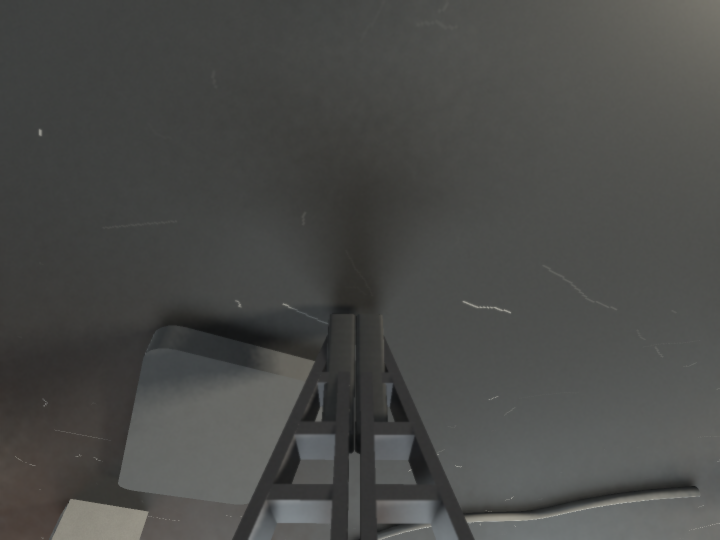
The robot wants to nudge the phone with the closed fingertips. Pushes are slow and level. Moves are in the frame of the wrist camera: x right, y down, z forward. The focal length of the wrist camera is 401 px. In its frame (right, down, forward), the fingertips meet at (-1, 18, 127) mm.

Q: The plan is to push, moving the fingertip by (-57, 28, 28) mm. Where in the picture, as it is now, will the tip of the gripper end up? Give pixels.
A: (208, 389)

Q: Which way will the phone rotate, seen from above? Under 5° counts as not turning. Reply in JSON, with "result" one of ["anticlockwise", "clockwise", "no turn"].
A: {"result": "anticlockwise"}
